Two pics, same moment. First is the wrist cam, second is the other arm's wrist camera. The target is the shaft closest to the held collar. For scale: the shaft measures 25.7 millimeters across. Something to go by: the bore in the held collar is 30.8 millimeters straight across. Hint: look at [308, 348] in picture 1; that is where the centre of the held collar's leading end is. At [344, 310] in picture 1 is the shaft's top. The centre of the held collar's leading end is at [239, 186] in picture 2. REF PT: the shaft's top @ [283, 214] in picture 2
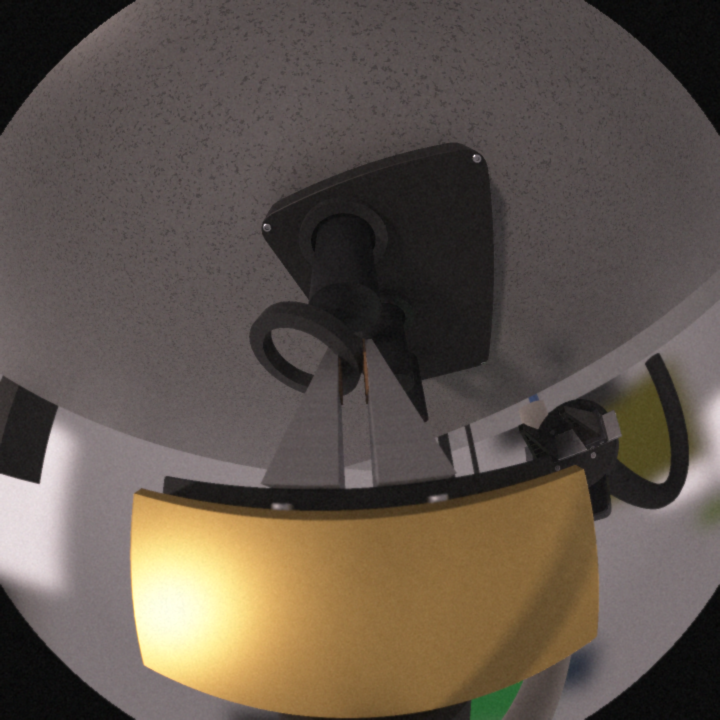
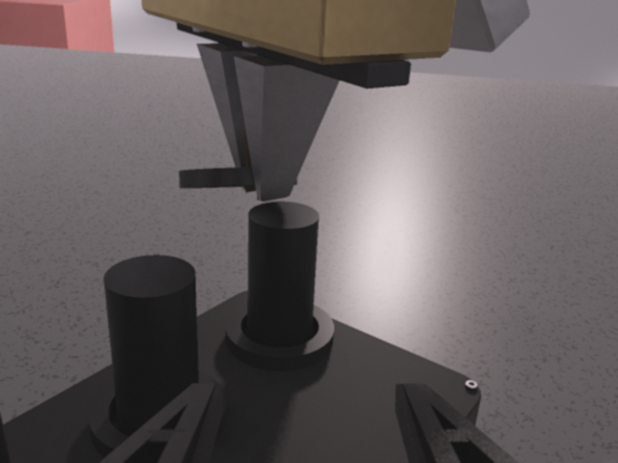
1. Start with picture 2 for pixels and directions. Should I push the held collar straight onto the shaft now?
Not yet. Swing the held collar's rear end 3° right and 20° to the near side, pivoting on its leading end. Move the held collar 16.4 mm right and 6.9 mm to the near side. Then push it straight on.
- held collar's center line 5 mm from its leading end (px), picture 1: [302, 358]
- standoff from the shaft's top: 7.6 mm
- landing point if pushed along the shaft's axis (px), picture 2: [239, 206]
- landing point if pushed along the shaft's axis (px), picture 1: [309, 332]
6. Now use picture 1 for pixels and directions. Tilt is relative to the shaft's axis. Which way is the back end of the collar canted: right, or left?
It's canted left.
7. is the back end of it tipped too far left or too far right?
left
